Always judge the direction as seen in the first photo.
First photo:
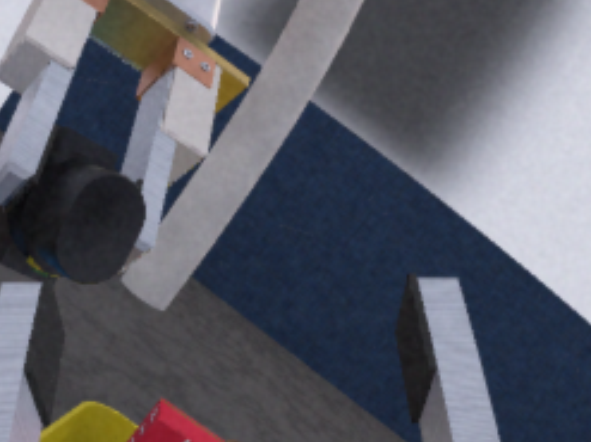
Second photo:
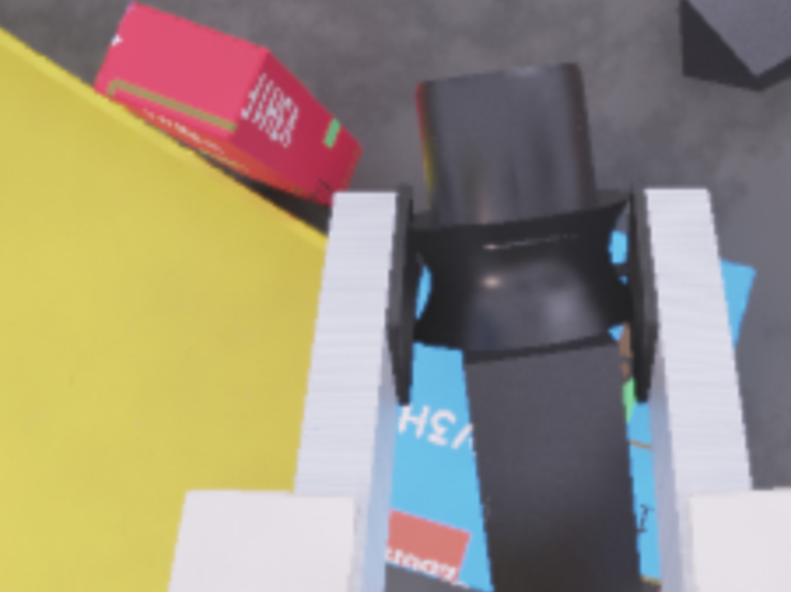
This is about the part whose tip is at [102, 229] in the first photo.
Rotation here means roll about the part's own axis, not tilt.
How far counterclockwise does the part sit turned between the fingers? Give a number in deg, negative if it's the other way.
4
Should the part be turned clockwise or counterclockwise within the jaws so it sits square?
clockwise
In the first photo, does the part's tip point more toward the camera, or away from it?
toward
